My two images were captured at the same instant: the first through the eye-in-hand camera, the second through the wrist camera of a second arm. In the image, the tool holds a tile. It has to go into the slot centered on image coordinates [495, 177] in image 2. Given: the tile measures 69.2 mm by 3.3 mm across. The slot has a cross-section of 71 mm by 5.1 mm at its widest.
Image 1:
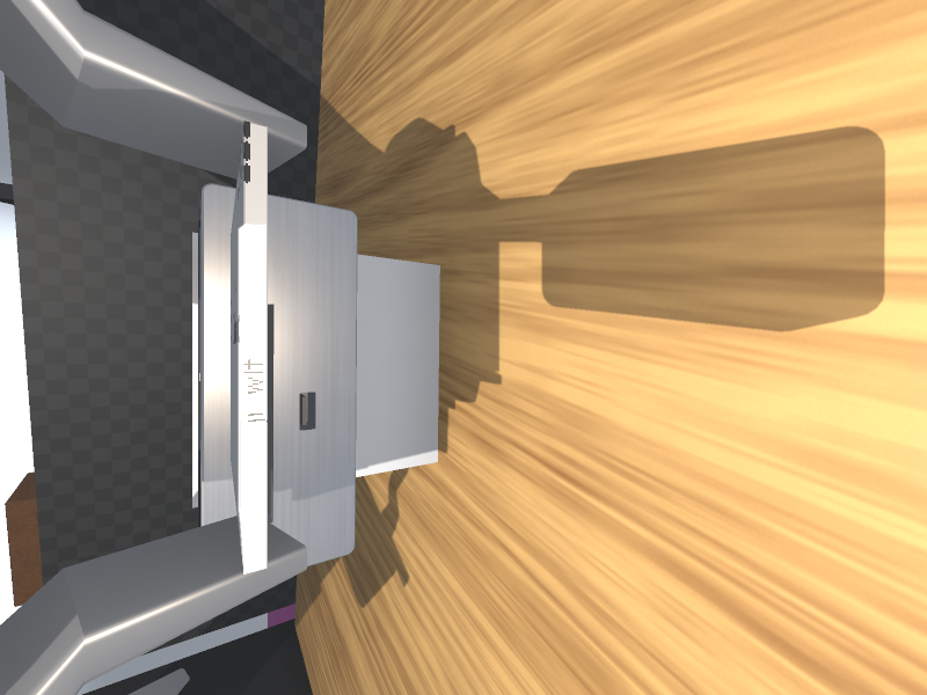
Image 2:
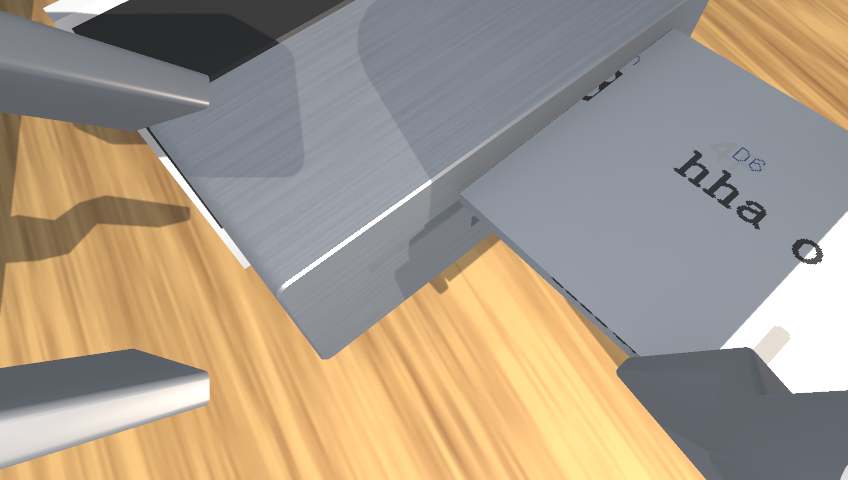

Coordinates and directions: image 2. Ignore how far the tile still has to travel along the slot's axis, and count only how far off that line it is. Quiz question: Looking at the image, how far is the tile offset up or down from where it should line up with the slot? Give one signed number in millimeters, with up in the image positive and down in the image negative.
+22.4 mm
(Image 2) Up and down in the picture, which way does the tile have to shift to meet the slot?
Down
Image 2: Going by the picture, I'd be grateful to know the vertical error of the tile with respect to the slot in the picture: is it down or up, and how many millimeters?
Up, 22.4 mm
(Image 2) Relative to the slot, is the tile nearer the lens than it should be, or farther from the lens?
Farther
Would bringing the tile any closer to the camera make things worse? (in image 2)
No
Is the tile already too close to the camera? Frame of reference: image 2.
No
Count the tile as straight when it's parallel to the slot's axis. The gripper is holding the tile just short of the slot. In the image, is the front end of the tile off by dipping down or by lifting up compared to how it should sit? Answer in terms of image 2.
down
